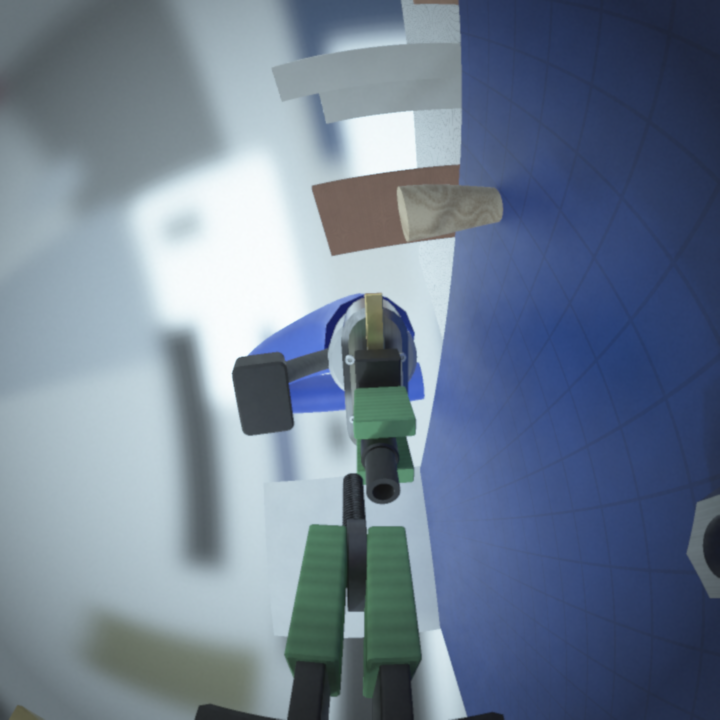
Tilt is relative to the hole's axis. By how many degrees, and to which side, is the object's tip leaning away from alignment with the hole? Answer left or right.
2 degrees, left
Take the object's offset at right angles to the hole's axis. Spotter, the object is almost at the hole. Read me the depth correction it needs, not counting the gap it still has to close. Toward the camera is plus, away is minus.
-7.5 mm
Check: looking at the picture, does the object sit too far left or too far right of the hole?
Too far left
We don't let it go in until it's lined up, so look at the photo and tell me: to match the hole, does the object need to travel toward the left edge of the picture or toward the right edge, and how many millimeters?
Toward the right edge, 8.8 mm
